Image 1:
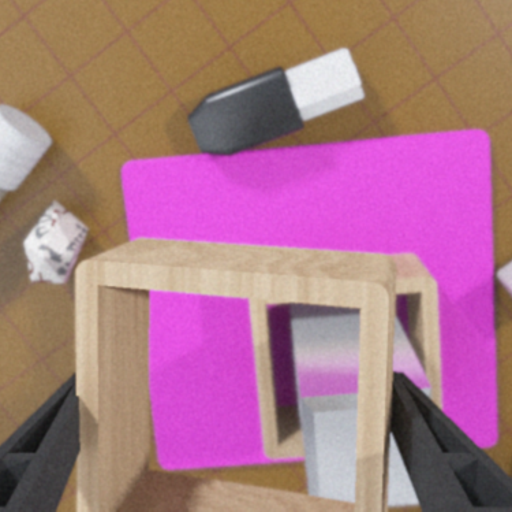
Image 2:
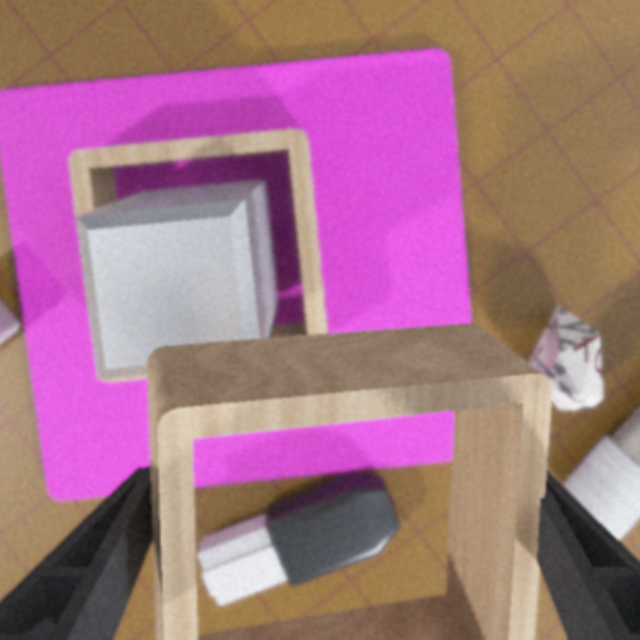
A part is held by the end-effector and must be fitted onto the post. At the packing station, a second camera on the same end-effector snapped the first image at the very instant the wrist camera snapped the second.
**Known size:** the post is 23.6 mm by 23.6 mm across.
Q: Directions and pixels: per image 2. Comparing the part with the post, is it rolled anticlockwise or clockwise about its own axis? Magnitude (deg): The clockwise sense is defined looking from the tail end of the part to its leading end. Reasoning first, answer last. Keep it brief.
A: Across its leading end, its midline runs from (151, 512) to (474, 471)
Matched to the post, that would run from (152, 527) to (474, 457)
So it's rolled about 5° clockwise
So: clockwise, 5°
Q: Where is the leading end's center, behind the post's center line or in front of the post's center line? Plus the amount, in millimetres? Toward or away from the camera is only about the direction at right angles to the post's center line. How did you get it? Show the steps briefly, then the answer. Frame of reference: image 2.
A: Image 2: leading end at (321, 490), post at (167, 293)
Image 1: leading end at (254, 377), post at (371, 458)
Let g be the gap along the axis, d the offset away from image 2's camera, and s the offset to the right in image 2
s ≈ 26.8 mm
In image 2 it looks 5.9 mm out along the axis: 0.25 g + 0.87 d - 0.42 s = 5.9
In image 1 it looks -15.0 mm out along the axis: 0.55 g - 0.7 d - 0.45 s = -15.0
Solving: g = 14.5 mm, d = 15.6 mm
So: behind, 15.6 mm
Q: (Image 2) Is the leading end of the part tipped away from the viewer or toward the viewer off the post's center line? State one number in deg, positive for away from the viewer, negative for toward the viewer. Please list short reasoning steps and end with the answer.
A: Leading end at (321, 490)
10 mm back along its center line: (342, 533)
If it were straight, that would be at (321, 526)
The difference has a component of 2.1 px away from the viewer
At about 8.33 px/mm, that's 2.1 / 8.33 = 0.3 mm
Its tail end leans asin(0.3 / 10) = 2° that way, so its leading end points toward the viewer
So: -2
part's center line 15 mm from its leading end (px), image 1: (227, 417)
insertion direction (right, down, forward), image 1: [0.03, -0.20, 0.98]
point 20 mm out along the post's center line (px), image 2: (138, 325)
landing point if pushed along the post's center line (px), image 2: (320, 449)
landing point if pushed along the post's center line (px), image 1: (255, 339)
